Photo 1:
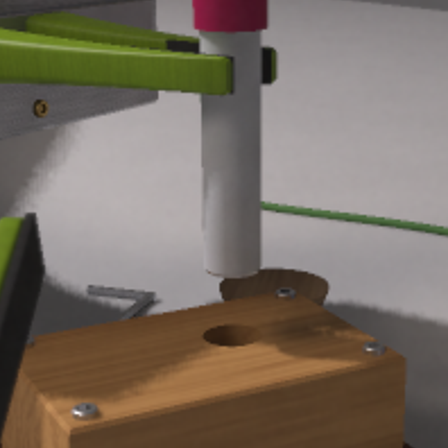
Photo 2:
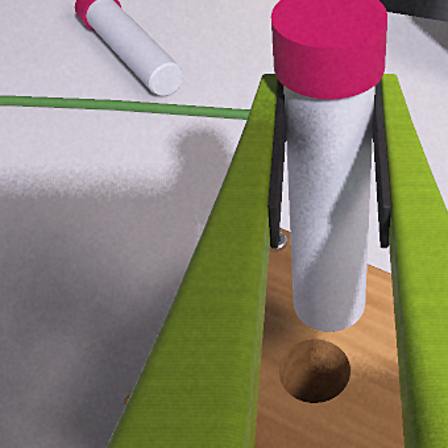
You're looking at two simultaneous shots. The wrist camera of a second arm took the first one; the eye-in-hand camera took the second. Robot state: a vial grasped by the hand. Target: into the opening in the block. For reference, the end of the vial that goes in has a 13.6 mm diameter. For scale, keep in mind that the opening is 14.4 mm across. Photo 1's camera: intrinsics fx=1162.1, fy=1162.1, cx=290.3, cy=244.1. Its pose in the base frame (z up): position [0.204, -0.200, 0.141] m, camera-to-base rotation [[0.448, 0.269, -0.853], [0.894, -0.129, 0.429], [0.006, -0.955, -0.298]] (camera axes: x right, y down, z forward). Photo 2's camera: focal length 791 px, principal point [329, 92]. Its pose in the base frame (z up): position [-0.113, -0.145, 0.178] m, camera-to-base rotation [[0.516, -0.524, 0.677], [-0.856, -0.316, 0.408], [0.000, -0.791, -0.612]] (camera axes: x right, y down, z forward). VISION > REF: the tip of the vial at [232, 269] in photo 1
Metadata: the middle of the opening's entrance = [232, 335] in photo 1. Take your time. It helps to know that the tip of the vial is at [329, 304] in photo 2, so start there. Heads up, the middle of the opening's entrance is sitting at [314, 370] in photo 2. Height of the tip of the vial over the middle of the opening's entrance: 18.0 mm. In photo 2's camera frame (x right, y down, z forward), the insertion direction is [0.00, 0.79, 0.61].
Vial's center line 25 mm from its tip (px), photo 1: [231, 165]
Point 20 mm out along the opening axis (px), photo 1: [231, 256]
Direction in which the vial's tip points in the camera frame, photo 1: [-0.01, 0.95, 0.30]
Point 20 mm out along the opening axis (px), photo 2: [313, 308]
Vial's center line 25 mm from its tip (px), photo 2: [329, 212]
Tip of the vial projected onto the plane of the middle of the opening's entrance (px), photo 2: [329, 359]
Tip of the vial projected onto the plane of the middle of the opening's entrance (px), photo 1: [233, 341]
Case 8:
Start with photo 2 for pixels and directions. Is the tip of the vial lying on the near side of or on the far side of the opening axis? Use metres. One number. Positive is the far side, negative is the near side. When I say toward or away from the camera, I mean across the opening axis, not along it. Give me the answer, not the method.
0.0023
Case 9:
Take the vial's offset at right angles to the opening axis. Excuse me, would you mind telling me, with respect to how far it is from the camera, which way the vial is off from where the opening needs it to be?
Too far from the camera
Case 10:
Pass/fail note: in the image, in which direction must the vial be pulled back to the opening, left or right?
Left
